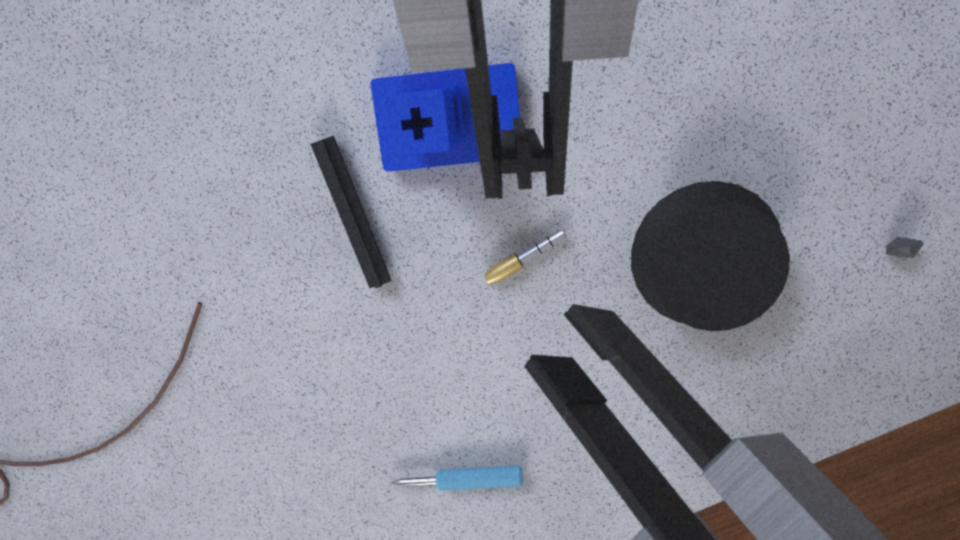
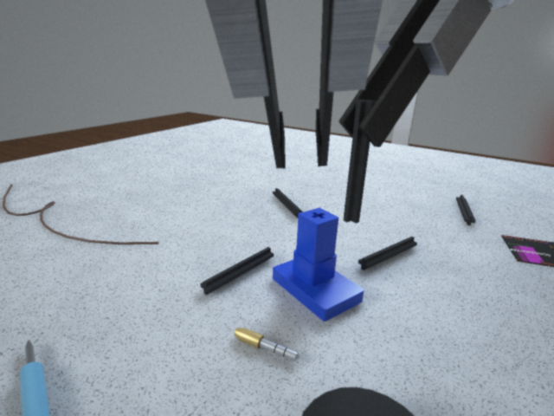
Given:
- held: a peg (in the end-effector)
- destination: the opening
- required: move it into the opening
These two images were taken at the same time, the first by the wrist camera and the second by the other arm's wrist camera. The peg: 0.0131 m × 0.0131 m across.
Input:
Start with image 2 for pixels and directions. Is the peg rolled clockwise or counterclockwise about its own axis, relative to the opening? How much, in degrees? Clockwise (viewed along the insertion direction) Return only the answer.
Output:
3 degrees clockwise
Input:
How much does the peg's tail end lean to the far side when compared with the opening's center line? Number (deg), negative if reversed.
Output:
-1
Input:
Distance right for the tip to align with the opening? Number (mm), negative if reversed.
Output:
-26.4
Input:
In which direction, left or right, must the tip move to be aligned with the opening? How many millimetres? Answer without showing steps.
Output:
26.4 mm left
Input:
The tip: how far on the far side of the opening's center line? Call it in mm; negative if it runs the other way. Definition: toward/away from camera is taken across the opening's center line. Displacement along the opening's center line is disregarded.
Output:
-34.8
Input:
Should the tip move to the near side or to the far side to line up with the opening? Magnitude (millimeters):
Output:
34.8 mm to the far side
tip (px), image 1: (518, 134)
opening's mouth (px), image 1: (416, 123)
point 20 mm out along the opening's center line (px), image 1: (409, 127)
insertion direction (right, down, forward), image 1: [0.05, -0.28, 0.96]
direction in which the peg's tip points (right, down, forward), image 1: [0.04, -0.30, 0.95]
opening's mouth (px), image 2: (318, 215)
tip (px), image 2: (351, 219)
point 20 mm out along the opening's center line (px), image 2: (320, 194)
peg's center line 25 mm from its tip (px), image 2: (355, 188)
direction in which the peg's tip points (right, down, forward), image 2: [-0.02, 0.91, 0.42]
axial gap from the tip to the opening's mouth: 15.2 mm
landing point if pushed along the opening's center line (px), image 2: (348, 237)
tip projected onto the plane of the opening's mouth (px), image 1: (517, 131)
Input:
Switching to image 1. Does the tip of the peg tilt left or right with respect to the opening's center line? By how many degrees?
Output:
1 degree left
